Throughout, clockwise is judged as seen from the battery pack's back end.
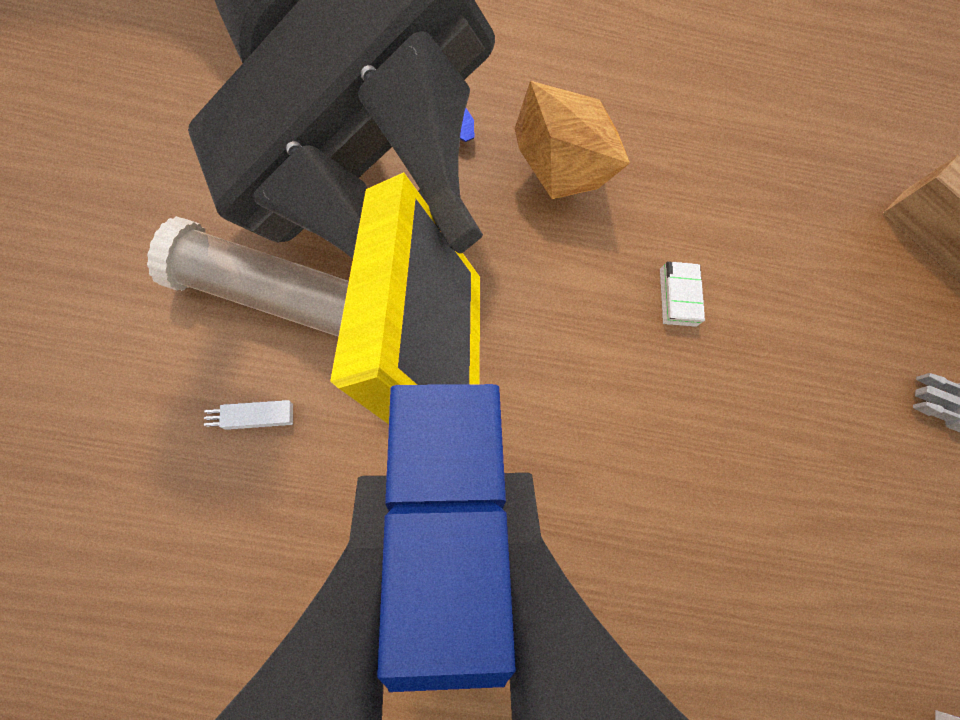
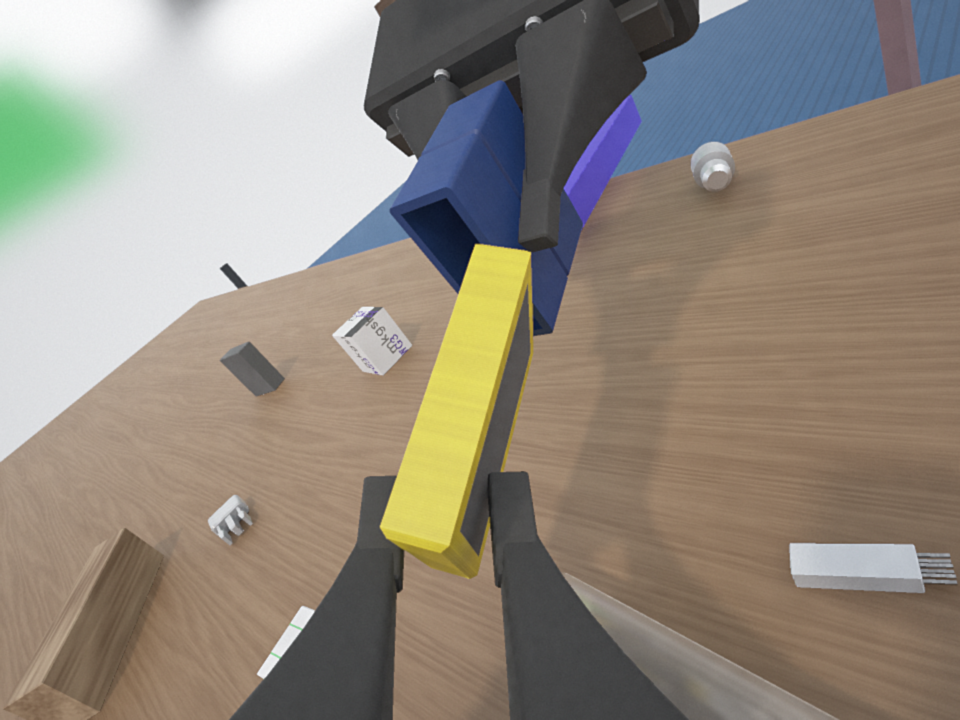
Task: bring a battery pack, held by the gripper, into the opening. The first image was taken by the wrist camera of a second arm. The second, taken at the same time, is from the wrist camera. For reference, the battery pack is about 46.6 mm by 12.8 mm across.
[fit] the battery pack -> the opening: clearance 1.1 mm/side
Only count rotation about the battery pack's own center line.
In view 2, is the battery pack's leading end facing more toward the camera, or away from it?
Away
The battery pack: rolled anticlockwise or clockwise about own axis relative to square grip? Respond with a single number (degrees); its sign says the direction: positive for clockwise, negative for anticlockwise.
-9.0
